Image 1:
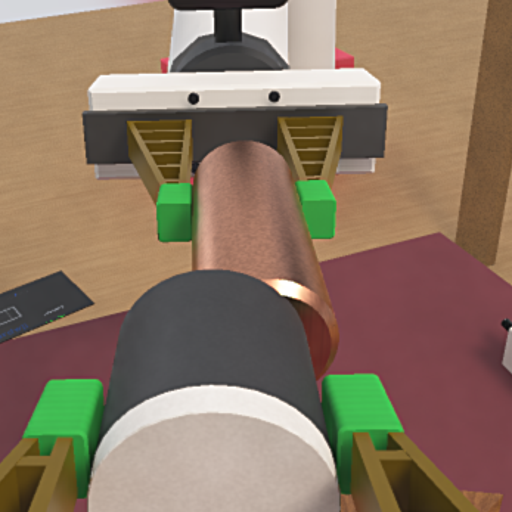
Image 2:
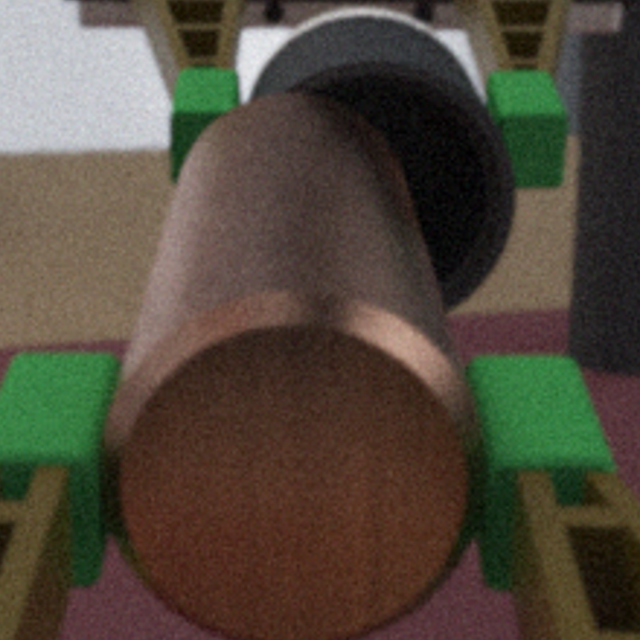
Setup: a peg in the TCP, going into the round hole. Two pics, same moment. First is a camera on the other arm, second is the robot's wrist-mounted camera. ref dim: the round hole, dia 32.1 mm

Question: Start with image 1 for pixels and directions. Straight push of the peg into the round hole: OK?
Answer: Not yet. Shift the peg 11.3 mm left. Then push it straight in.

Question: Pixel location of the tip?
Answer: (265, 348)

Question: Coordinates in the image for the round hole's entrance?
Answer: (212, 352)

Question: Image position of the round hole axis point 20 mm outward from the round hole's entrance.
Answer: (211, 303)

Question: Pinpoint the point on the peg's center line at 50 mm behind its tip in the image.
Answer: (250, 238)

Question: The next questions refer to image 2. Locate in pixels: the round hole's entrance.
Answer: (373, 200)

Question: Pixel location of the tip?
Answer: (291, 201)

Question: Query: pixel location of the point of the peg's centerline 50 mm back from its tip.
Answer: (292, 330)

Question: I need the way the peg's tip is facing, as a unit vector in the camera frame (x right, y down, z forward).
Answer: [0.00, -0.21, 0.98]

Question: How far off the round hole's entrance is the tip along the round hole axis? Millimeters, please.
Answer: 0.9 mm

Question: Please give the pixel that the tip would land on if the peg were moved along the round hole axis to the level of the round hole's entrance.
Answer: (291, 199)

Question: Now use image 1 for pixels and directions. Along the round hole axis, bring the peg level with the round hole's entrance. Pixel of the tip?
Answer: (266, 351)

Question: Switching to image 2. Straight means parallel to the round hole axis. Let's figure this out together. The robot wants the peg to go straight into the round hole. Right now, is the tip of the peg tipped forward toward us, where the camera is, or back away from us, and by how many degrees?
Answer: Back away from us, 2 degrees.
